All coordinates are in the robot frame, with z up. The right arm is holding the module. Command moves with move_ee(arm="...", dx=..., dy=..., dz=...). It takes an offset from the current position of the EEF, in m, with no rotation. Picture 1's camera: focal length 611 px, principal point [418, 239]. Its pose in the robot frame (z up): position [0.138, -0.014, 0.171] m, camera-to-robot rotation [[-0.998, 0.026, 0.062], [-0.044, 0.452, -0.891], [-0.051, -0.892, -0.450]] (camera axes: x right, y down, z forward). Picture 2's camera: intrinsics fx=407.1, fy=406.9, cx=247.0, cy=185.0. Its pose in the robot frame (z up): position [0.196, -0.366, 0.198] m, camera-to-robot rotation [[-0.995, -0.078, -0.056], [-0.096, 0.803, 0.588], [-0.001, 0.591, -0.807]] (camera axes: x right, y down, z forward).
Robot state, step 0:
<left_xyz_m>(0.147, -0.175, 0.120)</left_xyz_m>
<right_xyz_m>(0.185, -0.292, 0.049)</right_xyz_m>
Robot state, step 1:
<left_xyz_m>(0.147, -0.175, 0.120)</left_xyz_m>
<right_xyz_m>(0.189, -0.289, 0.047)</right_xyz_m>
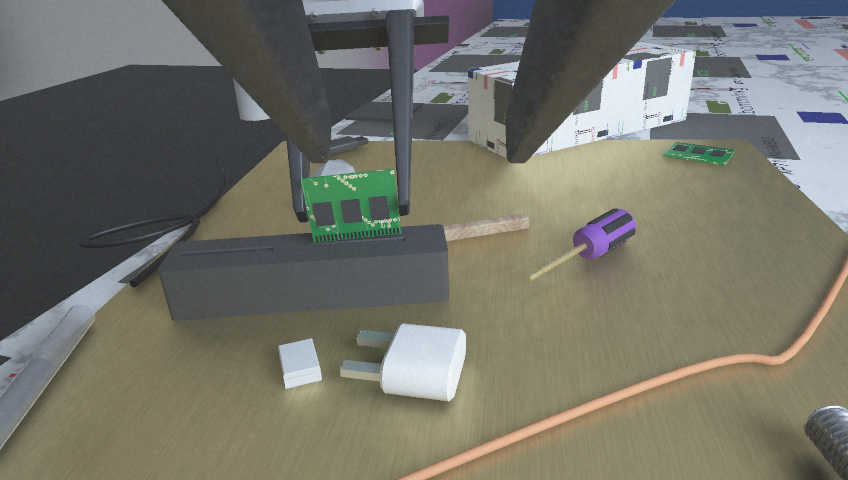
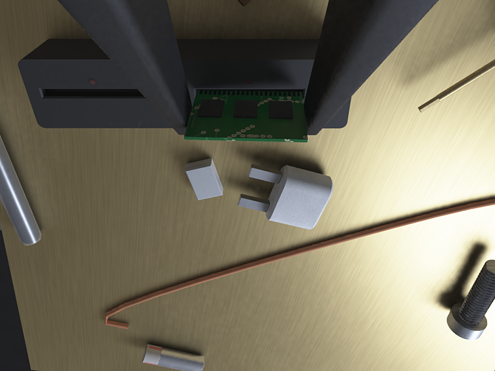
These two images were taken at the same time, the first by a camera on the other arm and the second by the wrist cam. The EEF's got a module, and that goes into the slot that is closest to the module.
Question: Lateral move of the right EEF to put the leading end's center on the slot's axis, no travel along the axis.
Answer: move_ee(arm="right", dx=0.000, dy=0.001, dz=0.000)

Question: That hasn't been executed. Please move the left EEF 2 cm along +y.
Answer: move_ee(arm="left", dx=0.000, dy=0.020, dz=0.000)
